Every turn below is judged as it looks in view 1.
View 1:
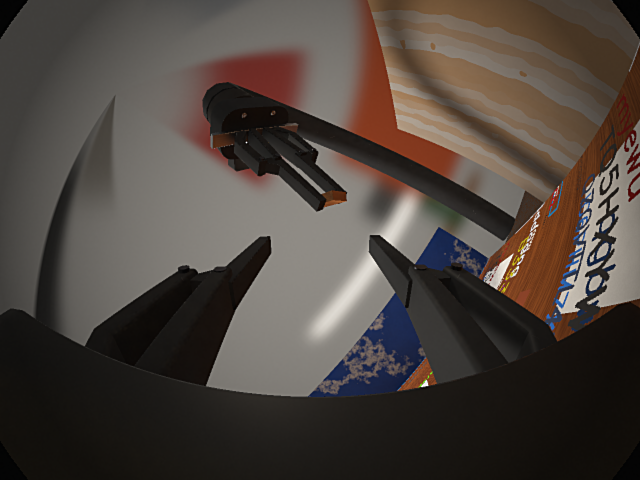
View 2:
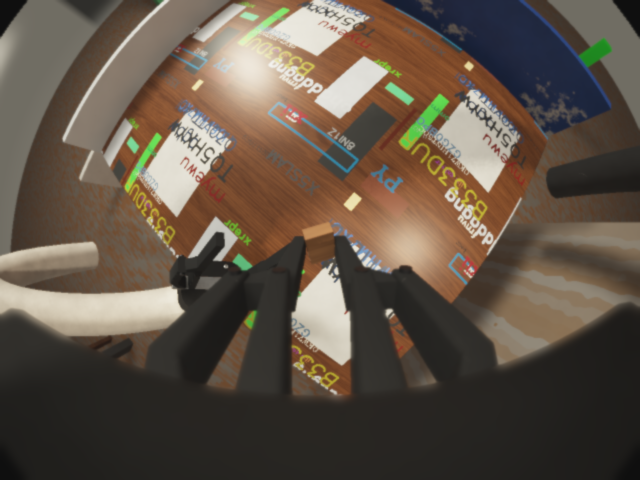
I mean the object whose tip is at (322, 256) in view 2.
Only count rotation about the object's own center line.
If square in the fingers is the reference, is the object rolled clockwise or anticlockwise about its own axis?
Clockwise

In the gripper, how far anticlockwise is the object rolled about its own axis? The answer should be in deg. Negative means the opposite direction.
-16.3

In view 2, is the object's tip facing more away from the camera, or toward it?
Away
